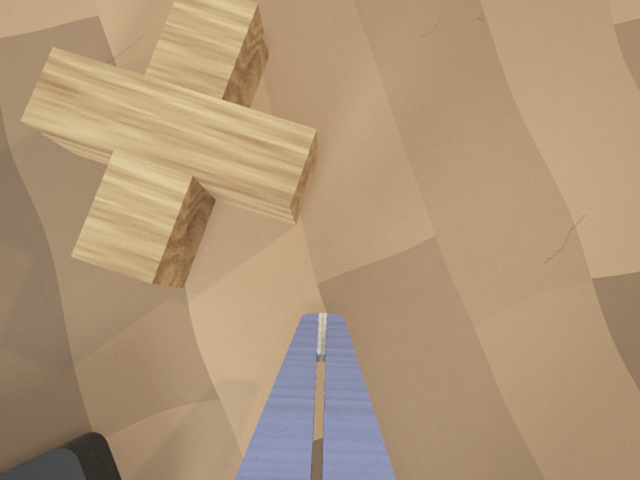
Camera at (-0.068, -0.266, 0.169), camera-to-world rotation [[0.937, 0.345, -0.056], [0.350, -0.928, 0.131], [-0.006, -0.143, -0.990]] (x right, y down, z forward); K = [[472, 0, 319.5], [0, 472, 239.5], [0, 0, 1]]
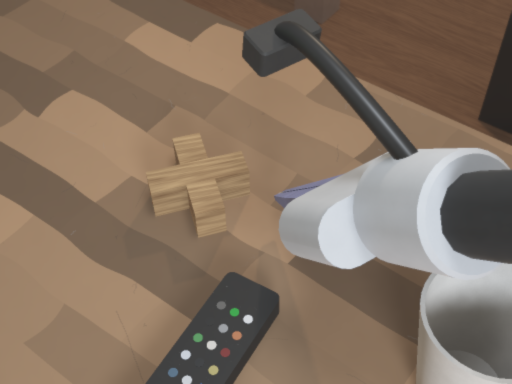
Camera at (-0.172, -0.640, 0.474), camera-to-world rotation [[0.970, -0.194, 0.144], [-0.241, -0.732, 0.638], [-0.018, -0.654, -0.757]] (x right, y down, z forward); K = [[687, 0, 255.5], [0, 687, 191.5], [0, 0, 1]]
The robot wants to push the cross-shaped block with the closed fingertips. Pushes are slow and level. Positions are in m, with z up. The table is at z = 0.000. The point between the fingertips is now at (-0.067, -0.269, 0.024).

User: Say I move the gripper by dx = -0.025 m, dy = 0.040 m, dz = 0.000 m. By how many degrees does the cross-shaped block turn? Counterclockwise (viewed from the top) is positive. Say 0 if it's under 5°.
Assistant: 14
